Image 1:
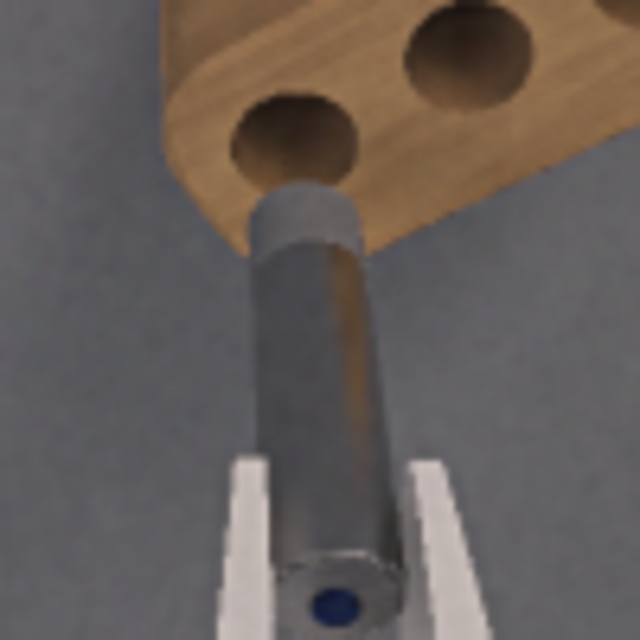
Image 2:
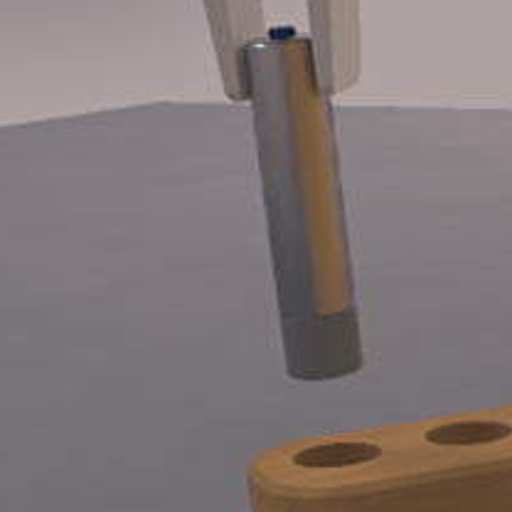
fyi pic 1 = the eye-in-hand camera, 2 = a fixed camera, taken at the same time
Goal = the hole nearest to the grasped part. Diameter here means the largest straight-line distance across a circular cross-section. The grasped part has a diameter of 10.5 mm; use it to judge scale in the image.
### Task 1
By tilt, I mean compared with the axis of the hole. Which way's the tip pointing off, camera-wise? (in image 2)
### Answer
Away from the camera.

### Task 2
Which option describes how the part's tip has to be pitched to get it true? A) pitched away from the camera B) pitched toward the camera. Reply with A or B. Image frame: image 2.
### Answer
B

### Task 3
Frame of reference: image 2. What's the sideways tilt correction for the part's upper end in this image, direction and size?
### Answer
Right, 2°

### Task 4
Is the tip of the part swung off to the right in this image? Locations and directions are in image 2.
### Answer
Yes.
